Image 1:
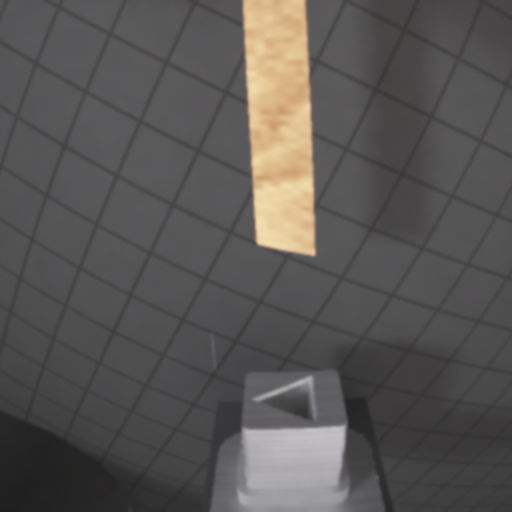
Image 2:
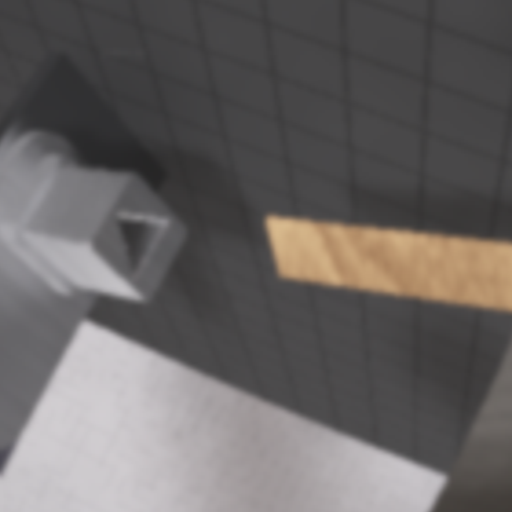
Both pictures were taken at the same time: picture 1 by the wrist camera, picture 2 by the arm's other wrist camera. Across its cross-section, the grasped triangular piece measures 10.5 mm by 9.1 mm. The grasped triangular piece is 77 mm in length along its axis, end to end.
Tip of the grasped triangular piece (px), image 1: (293, 242)
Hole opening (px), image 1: (293, 398)
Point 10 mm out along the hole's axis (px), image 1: (293, 362)
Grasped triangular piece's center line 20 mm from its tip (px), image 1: (288, 126)
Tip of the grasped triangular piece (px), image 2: (285, 239)
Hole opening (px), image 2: (140, 238)
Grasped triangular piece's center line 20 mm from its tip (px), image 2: (381, 251)
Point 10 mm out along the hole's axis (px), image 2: (177, 244)
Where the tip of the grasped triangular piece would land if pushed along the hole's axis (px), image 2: (152, 219)
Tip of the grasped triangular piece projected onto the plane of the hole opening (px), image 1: (293, 384)
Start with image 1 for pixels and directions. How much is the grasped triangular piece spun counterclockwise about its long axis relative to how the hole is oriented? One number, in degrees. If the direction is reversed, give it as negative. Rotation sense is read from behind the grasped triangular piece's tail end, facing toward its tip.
0.0
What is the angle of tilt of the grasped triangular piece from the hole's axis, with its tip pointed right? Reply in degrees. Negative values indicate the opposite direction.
+1.6
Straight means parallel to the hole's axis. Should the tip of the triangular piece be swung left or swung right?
It should be swung left.
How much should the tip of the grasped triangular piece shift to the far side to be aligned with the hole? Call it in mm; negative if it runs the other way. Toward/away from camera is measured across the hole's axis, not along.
-4.3
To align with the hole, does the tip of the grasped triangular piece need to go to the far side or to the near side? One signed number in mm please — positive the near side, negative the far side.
+4.3
